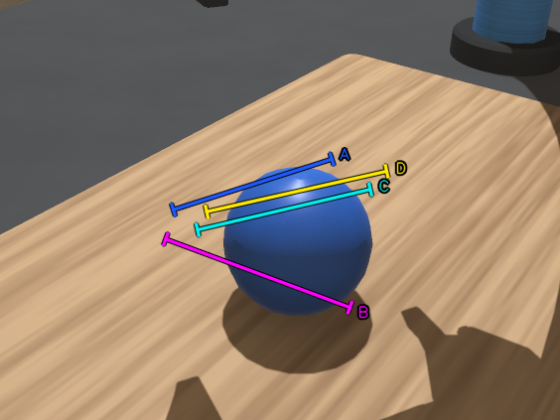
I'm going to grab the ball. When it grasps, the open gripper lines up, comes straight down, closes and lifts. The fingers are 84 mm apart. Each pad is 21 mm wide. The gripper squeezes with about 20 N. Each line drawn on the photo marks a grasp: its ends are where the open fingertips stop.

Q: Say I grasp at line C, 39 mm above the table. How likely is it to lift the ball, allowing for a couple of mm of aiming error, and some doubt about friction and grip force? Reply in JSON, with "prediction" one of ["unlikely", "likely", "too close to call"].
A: {"prediction": "likely"}
